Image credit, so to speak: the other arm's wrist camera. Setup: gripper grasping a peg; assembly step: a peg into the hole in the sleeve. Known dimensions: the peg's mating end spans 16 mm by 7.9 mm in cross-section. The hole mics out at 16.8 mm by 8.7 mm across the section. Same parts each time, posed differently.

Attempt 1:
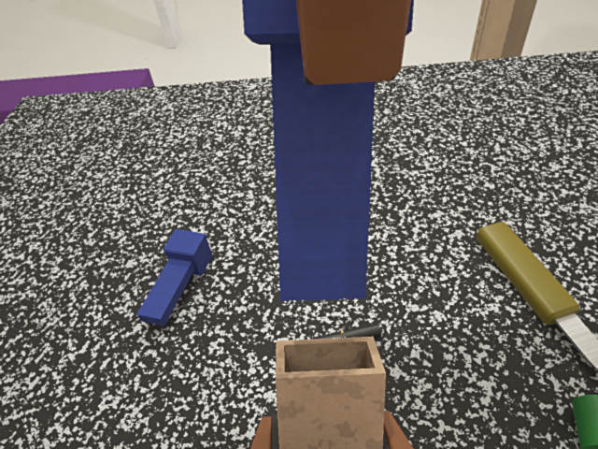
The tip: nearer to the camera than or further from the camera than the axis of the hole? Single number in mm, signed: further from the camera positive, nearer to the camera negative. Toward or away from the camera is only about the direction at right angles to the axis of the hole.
4

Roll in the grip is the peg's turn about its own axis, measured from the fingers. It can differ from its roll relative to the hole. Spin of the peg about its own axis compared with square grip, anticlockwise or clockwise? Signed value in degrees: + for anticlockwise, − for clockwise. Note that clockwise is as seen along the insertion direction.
0

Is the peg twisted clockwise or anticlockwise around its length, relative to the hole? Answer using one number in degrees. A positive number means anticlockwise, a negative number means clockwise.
0

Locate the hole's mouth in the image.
[327, 356]

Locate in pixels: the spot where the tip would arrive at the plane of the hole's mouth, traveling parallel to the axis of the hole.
[322, 342]

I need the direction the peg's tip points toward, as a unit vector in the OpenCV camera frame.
[0.02, 0.93, 0.37]

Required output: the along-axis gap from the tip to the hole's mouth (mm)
12

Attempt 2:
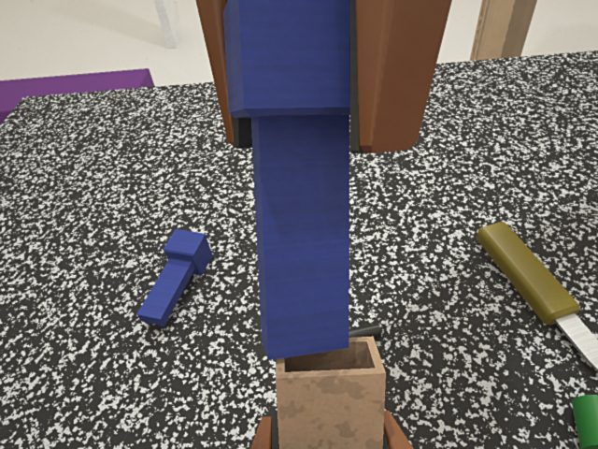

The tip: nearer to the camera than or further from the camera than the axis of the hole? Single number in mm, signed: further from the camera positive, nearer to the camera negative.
3

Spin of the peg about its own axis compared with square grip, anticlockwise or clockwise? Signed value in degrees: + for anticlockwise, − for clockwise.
-28

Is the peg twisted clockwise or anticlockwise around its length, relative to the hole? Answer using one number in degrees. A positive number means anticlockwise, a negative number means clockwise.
13

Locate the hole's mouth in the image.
[327, 356]

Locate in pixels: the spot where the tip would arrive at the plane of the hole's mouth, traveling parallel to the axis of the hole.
[304, 347]

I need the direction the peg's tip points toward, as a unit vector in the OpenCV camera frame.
[0.02, 0.97, 0.22]

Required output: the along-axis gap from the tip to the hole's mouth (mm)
1
